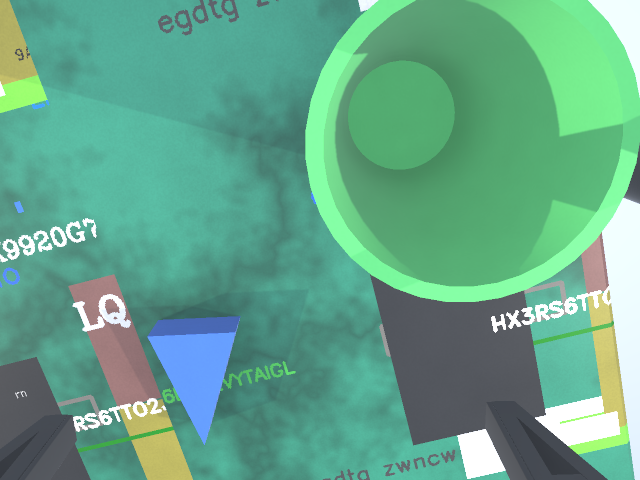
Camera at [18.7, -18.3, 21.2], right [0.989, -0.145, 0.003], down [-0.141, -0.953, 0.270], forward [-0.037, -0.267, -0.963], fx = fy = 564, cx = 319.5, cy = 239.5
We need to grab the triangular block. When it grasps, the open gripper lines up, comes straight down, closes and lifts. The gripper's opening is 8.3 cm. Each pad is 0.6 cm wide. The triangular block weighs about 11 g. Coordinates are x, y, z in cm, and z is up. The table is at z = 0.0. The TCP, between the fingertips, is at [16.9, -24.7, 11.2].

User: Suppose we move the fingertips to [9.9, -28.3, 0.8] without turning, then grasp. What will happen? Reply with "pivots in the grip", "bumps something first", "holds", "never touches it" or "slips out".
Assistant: holds

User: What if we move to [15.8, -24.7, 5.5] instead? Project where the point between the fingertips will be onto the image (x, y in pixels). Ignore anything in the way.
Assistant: [255, 314]

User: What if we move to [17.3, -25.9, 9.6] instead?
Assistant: [308, 422]

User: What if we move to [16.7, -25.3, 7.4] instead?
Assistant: [283, 358]
